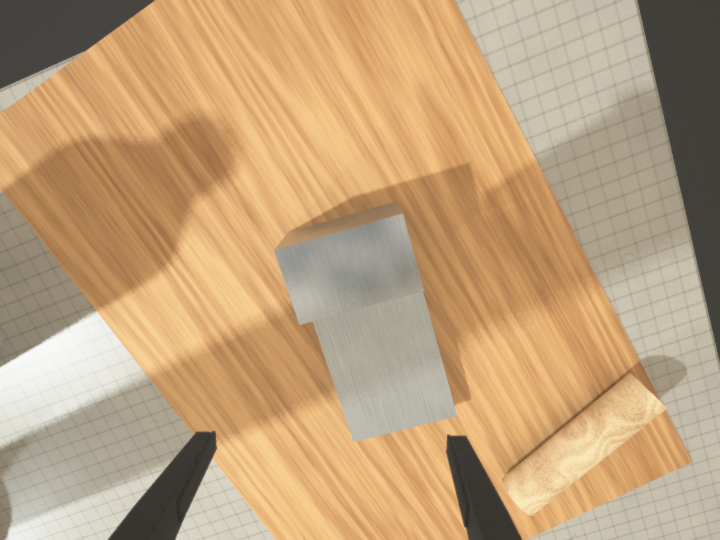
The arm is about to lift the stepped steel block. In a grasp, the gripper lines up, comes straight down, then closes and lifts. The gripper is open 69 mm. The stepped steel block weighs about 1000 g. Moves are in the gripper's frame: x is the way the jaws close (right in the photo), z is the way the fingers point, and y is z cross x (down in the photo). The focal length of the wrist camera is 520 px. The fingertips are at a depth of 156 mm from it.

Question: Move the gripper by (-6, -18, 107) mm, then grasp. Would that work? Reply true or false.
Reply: false
